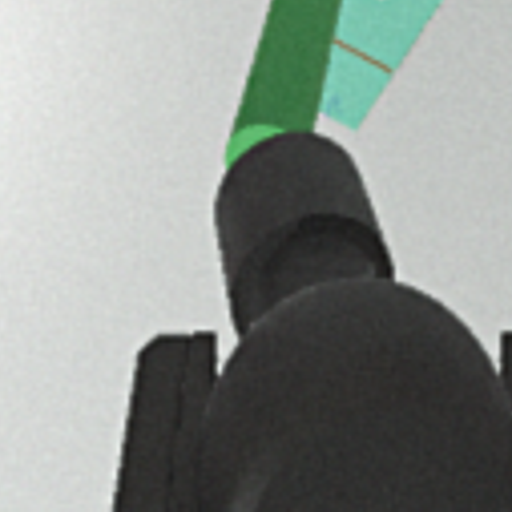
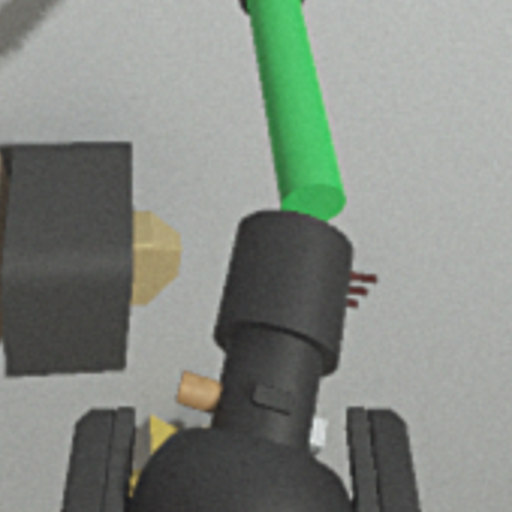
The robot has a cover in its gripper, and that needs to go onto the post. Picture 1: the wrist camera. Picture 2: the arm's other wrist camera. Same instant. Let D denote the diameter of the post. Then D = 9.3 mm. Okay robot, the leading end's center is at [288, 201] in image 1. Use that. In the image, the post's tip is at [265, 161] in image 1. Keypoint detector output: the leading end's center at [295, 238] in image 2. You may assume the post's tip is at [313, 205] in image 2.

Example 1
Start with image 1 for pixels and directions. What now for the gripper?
Tilt the cover's rear end 16.7° left and 12.0° to the far side, pivoting on its leading end. Move the cover 3.4 mm left. Then slide it straight on.
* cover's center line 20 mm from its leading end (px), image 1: [325, 335]
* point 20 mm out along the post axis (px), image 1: [226, 312]
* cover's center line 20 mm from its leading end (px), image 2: [266, 400]
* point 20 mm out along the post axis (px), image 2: [342, 348]
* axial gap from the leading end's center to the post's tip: 5.0 mm
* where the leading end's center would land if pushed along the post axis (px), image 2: [289, 206]
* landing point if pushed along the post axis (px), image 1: [296, 167]
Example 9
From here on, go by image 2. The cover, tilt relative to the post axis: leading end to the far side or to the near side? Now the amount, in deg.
5.2° to the near side
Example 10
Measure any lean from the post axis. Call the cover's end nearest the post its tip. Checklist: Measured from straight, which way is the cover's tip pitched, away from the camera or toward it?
The tip is pitched 5.2° toward the camera.
